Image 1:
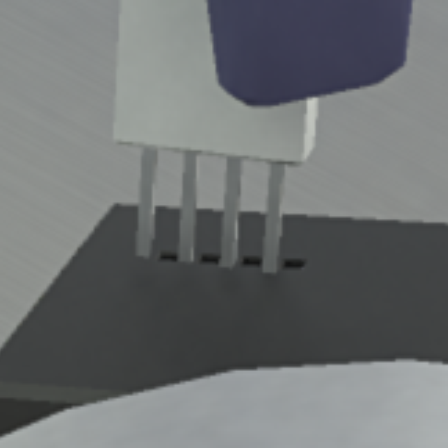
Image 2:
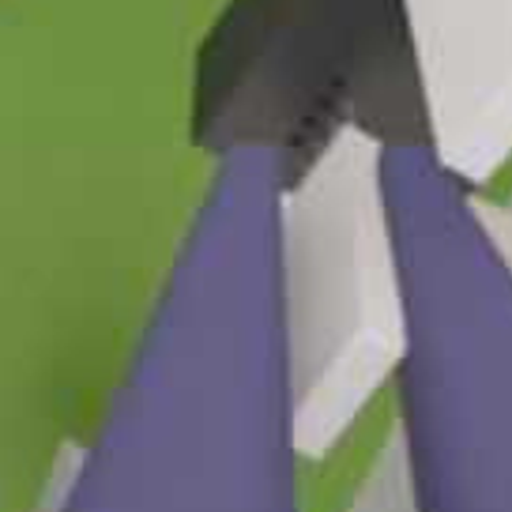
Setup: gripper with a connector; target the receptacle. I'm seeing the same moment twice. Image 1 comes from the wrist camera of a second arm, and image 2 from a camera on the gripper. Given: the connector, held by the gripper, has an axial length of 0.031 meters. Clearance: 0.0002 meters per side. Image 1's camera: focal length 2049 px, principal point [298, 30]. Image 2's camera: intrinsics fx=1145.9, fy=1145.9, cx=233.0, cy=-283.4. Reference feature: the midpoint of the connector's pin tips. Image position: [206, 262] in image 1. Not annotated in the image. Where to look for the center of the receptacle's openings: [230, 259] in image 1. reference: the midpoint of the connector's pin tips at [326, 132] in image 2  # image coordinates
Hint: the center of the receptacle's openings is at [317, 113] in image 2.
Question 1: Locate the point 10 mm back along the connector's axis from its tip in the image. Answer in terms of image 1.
[217, 97]

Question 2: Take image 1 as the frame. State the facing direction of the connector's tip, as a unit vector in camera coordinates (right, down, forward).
[-0.07, 0.97, 0.22]

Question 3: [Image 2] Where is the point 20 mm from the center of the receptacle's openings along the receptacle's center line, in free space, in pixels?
[328, 279]

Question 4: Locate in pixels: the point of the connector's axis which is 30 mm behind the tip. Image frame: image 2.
[339, 381]

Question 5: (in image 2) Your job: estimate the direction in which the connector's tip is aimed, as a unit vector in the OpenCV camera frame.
[0.05, -0.24, 0.97]

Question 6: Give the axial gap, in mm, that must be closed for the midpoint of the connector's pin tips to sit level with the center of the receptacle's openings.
0.5 mm

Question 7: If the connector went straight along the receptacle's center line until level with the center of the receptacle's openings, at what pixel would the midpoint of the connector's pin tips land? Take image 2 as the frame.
[326, 129]

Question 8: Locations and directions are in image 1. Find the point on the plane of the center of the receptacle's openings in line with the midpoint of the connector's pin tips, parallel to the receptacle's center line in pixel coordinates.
[206, 270]

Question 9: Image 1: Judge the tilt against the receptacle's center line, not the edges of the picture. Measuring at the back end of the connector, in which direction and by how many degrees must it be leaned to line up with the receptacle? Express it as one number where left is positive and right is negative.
+5°

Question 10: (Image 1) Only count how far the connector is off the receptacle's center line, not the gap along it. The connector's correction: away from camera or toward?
Away from the camera.

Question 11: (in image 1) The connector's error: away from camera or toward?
Toward the camera.

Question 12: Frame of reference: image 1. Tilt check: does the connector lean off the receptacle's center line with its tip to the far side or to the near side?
near side

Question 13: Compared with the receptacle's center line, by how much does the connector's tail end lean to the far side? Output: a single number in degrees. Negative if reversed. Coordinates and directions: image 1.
+3

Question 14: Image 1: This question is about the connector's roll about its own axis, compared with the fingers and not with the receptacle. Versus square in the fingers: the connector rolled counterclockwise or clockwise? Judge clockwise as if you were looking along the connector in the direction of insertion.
clockwise
